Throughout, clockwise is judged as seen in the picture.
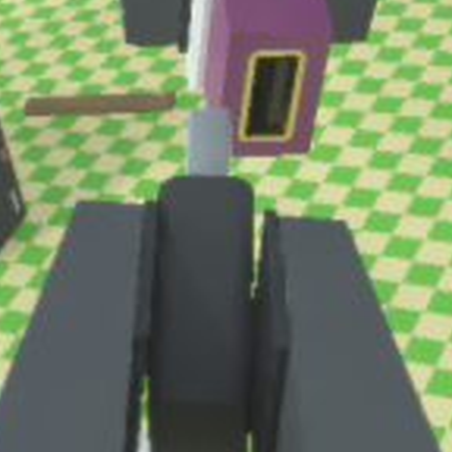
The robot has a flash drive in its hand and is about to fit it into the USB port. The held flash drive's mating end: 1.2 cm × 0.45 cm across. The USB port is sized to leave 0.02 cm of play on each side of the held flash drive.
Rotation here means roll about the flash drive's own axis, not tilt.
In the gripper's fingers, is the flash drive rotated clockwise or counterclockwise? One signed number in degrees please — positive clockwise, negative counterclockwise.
-5
